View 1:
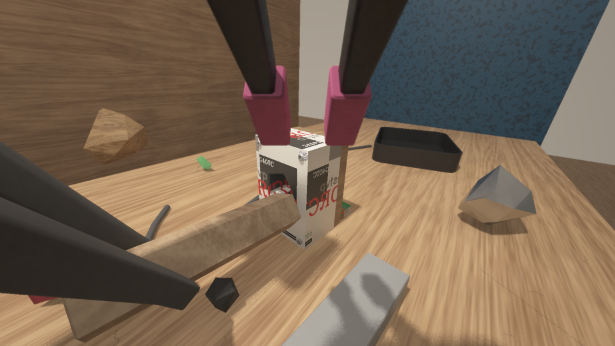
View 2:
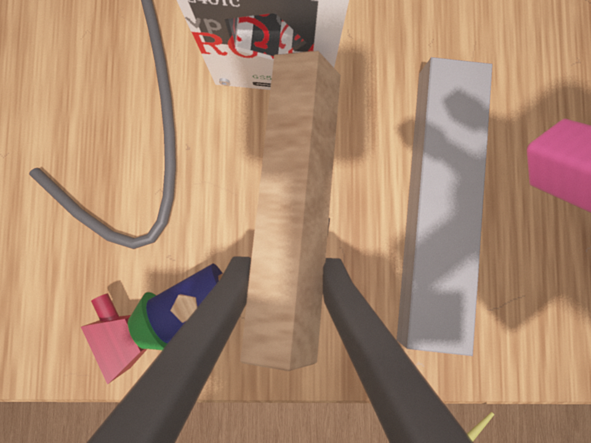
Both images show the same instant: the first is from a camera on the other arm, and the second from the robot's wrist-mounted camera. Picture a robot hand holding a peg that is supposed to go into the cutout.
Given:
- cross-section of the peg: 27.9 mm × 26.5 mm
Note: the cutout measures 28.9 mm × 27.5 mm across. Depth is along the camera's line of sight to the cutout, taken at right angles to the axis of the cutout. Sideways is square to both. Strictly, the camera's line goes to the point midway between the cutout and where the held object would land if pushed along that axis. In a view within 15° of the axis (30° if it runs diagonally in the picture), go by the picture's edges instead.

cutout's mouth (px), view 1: (279, 189)
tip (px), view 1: (287, 208)
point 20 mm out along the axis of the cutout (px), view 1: (258, 198)
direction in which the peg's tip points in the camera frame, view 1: [0.66, -0.22, 0.72]
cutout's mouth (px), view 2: (263, 38)
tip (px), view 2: (304, 69)
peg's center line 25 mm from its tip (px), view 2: (298, 128)
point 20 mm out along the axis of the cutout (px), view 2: (258, 89)
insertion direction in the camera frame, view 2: [0.09, -0.99, 0.08]
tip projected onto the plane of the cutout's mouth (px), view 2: (306, 53)
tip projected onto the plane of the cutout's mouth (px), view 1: (294, 205)
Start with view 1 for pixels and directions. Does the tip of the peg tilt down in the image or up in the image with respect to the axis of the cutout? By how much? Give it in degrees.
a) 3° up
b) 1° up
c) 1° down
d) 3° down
d
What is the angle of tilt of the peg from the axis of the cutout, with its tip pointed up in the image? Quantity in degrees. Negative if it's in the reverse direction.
-3
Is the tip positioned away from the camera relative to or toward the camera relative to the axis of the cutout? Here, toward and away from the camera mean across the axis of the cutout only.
toward
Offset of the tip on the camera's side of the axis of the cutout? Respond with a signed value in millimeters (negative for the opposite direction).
8.1
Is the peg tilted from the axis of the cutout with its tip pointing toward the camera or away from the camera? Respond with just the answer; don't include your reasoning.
away
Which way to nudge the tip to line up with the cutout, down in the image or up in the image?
up
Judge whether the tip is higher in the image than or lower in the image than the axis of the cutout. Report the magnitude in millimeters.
lower, 16.2 mm
